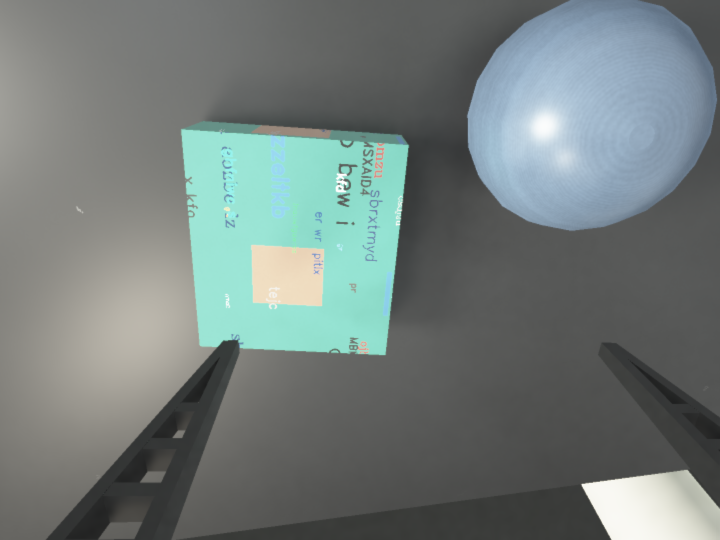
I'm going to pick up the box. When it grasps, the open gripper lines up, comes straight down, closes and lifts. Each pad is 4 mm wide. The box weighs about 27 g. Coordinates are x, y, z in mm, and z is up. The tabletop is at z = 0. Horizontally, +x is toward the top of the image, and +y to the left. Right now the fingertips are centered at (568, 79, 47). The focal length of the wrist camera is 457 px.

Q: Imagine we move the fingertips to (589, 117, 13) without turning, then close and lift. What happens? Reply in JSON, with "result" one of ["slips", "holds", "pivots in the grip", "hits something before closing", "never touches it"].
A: {"result": "holds"}

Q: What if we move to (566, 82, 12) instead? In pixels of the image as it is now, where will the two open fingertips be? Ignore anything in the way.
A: (251, 298) and (543, 300)

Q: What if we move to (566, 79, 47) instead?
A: (239, 353) and (598, 355)

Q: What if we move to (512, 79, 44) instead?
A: (258, 477) and (561, 476)
